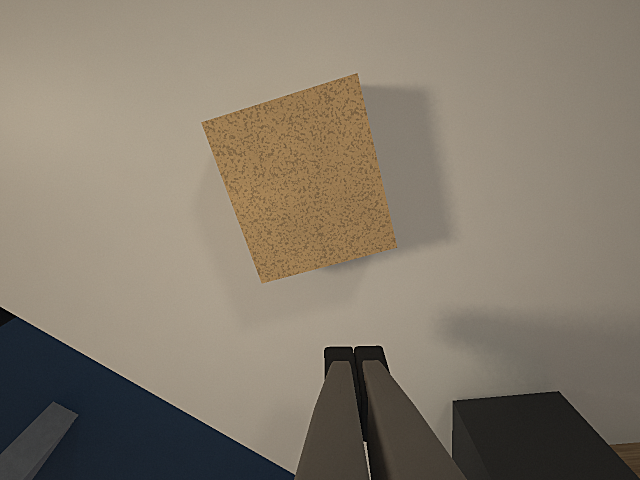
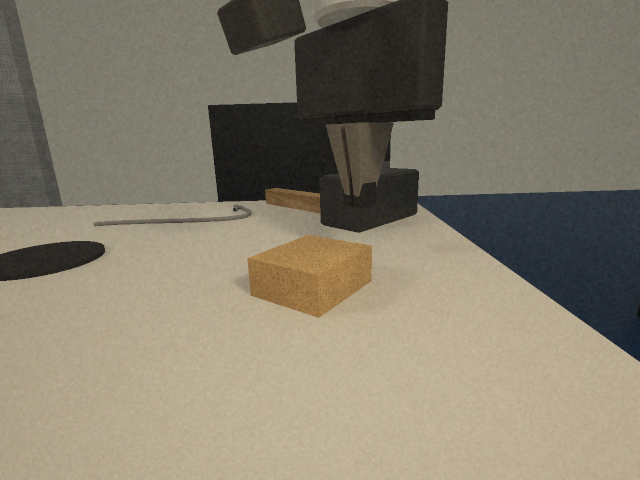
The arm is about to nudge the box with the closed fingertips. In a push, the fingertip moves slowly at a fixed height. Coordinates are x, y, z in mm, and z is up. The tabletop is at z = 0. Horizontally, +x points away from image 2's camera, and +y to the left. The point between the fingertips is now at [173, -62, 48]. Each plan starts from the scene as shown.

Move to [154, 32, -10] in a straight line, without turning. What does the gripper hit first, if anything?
The box

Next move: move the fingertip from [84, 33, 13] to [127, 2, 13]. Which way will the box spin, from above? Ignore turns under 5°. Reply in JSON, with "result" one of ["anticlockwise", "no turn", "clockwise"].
{"result": "clockwise"}

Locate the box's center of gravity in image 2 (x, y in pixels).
[312, 270]

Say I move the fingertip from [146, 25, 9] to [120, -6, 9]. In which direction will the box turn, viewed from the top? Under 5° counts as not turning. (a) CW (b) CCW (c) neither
b

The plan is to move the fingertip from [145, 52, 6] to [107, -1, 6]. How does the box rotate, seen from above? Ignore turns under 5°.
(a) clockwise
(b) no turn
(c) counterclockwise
c

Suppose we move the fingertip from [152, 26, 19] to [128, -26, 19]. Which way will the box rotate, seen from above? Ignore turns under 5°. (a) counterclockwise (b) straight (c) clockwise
c

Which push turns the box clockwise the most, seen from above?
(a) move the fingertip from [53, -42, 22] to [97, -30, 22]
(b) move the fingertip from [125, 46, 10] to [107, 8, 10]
(a)

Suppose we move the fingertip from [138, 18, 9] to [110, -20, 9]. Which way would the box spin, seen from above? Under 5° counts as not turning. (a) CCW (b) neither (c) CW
a

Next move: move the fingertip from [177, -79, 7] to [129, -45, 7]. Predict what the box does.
It slides, and turns clockwise by about 15° (seen from above).

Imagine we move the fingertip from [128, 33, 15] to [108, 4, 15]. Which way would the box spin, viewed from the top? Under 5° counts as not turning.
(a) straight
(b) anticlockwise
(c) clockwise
b

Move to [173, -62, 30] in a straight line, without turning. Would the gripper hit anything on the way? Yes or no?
No

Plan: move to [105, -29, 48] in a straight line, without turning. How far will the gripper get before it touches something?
All the way
